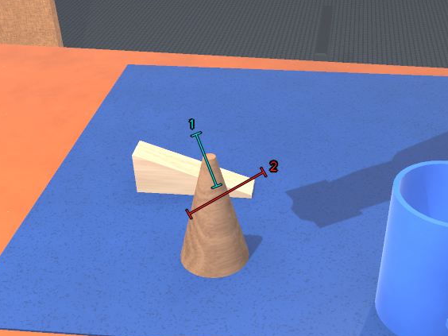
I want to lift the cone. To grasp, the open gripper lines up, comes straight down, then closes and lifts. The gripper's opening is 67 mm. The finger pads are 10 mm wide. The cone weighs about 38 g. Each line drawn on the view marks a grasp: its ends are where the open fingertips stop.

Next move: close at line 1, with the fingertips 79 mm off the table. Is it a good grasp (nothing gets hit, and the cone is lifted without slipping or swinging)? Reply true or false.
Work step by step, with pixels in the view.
Open fingertips: (196, 134) and (216, 186)
Way in: clear.
The fingers overlap it by 3 mm from their tips.
Width at the pads: 9 mm
Once gripped, the pads press on it about 15° from head-on.
Weight: about 38 g
Center of mass: (213, 228), 1 mm horizontally from the middle of where it's gripped
The pads can hold that.
Answer: true
